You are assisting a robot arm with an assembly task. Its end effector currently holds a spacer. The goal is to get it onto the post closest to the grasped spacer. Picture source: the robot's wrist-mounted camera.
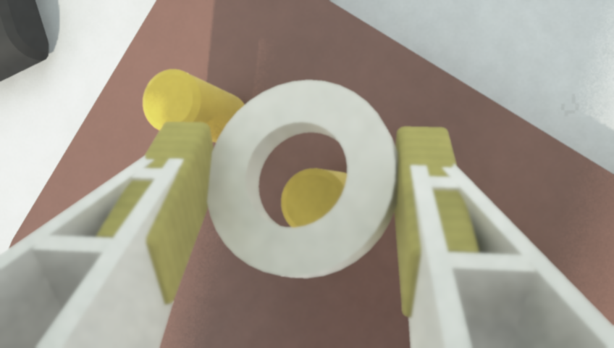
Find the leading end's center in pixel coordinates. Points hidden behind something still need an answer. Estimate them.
(305, 181)
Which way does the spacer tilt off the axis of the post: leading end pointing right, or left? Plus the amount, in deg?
right, 7°
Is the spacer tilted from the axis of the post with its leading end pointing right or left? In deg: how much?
right, 7°
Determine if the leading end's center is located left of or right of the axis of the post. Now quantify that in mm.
0.0 mm
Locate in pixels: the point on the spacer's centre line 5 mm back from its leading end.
(295, 173)
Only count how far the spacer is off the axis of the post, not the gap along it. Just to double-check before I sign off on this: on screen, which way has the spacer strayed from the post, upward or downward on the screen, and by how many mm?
Upward, 3.9 mm
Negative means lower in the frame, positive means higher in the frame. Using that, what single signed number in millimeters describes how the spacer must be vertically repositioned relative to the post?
-3.9 mm
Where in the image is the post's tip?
(312, 202)
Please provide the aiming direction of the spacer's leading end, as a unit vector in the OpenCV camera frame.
[0.33, 0.25, 0.91]
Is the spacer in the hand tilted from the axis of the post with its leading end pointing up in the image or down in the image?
down
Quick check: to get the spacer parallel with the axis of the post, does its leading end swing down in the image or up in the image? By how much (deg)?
up, 13°
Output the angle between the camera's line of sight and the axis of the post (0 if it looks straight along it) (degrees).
12°
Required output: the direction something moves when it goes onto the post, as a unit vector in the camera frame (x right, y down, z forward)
[0.22, 0.02, 0.97]
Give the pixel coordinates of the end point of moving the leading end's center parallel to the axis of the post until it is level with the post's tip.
(312, 181)
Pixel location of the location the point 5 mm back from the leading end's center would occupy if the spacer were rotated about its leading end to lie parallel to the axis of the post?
(298, 180)
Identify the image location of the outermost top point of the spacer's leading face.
(312, 92)
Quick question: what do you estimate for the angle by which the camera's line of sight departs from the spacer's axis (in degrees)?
24°
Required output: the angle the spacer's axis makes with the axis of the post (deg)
15°
